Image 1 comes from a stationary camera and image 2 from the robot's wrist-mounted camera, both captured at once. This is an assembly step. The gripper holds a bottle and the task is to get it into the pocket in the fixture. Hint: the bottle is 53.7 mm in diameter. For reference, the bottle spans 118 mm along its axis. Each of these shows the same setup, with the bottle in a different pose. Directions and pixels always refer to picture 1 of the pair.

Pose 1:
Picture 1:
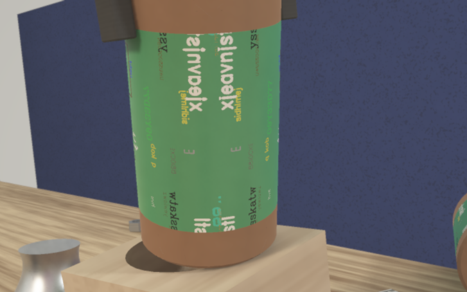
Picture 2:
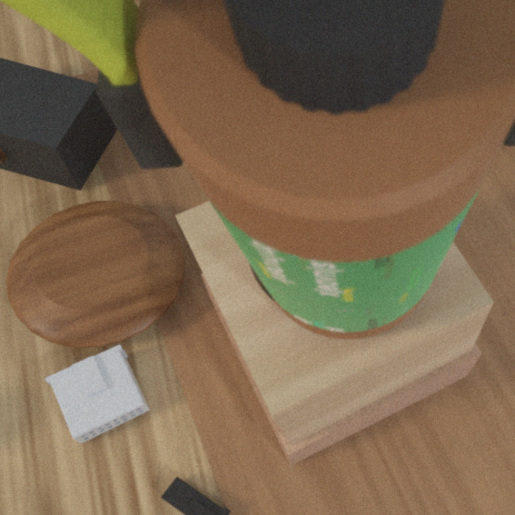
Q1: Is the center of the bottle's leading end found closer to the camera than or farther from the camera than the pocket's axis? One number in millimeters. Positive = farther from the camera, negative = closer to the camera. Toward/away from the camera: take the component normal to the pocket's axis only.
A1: -5.8
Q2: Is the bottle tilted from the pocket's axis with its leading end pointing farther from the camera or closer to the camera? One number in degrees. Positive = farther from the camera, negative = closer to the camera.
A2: 11
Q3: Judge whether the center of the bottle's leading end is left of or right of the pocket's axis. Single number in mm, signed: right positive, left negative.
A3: 7.4
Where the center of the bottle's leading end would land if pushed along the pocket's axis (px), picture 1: (211, 248)
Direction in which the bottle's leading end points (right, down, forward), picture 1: [0.01, 0.91, 0.42]

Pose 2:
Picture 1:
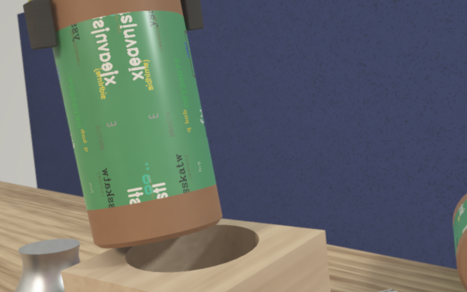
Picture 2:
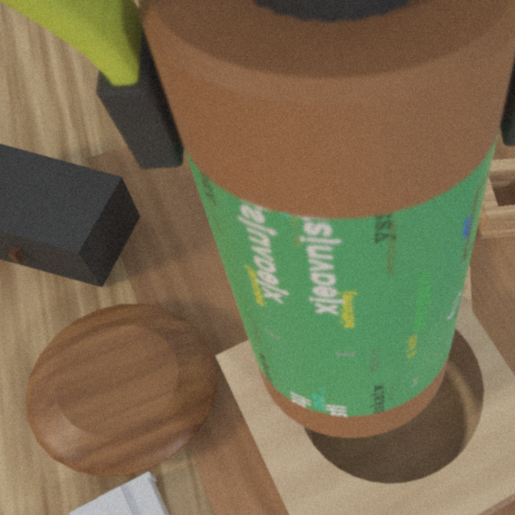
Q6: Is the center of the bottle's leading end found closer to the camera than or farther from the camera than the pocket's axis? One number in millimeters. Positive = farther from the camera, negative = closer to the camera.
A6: 5.4
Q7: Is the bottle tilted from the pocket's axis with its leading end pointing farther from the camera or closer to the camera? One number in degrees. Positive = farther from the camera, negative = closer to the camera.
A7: -10
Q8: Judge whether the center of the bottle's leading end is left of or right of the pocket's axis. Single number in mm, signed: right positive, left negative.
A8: -12.5
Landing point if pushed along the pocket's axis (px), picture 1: (161, 247)
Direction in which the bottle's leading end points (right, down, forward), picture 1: [0.19, 0.98, 0.07]

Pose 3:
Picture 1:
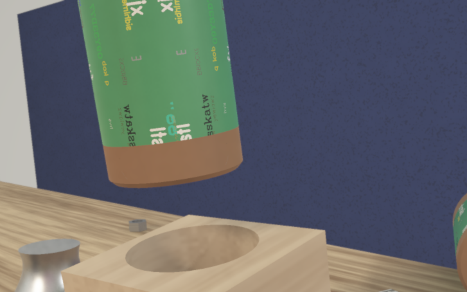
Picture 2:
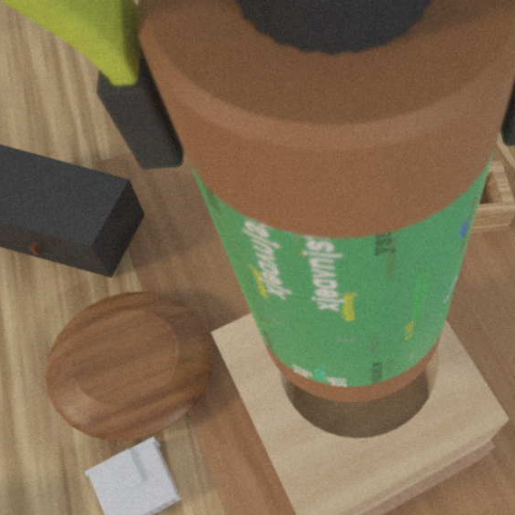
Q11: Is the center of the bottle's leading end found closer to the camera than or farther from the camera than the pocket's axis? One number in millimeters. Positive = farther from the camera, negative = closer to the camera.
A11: 2.0
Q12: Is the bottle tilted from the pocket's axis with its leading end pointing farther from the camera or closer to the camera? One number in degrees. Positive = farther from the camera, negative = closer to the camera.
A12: -2
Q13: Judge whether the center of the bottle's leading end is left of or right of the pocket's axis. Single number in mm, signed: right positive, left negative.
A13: -1.8
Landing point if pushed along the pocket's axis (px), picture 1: (187, 245)
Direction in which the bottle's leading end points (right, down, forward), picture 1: [0.13, 0.97, 0.21]

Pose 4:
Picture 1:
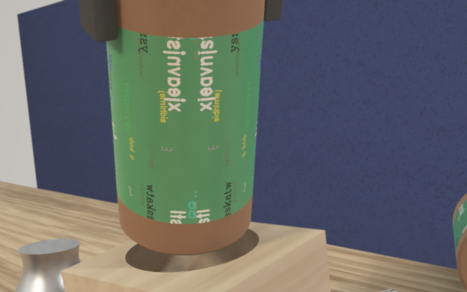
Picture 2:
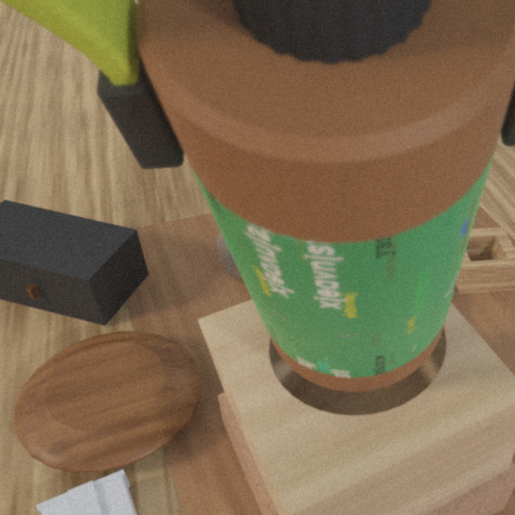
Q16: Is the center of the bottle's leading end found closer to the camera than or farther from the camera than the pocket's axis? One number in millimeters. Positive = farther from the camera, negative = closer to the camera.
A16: 3.4
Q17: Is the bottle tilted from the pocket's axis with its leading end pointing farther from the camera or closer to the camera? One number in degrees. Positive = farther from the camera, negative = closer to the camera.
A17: 18
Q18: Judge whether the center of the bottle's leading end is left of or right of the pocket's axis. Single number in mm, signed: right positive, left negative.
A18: -1.1
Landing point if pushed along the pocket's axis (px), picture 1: (189, 244)
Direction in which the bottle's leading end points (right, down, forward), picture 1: [-0.04, 0.85, 0.53]

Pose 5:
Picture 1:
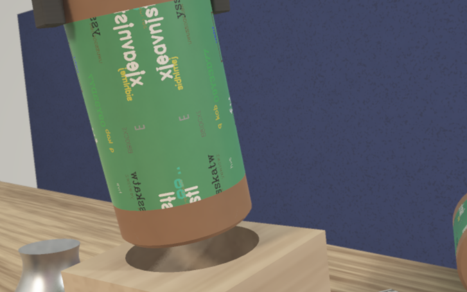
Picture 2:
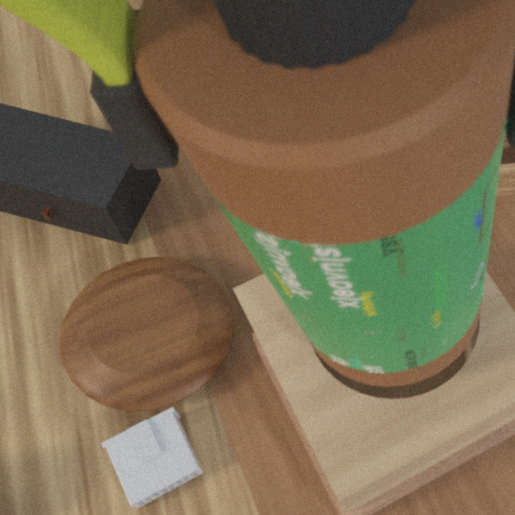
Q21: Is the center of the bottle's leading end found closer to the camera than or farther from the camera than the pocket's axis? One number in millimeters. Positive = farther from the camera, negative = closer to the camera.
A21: -0.5
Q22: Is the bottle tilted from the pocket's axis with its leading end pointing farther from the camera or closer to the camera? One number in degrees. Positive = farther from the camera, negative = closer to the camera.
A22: 2
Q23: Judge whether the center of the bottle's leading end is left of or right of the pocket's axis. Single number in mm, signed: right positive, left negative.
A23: -0.5
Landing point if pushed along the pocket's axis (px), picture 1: (191, 246)
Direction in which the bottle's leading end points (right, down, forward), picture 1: [0.20, 0.94, 0.29]

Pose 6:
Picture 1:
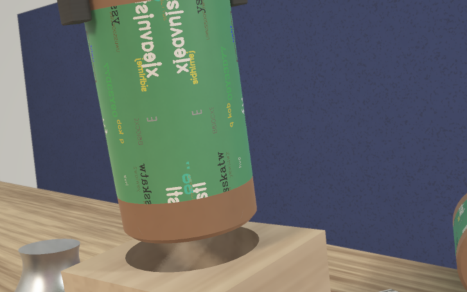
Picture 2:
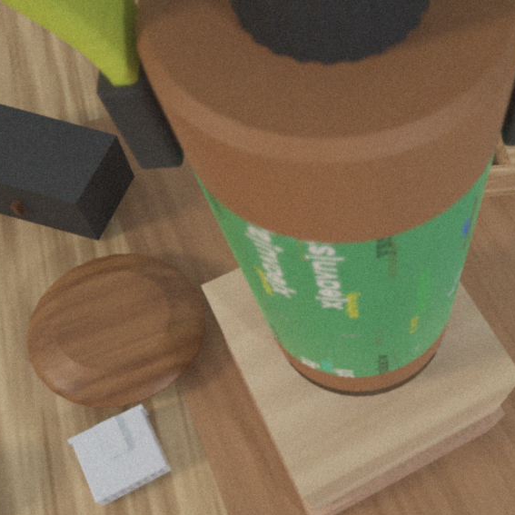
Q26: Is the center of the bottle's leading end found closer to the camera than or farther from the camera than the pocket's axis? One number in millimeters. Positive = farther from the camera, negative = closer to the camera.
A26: -2.6
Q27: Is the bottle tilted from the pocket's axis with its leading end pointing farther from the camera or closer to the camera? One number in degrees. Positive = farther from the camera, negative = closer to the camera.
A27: 0
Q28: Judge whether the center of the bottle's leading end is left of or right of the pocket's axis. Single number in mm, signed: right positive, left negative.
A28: 0.9
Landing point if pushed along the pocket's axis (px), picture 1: (195, 247)
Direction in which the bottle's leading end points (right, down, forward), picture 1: [0.13, 0.96, 0.25]
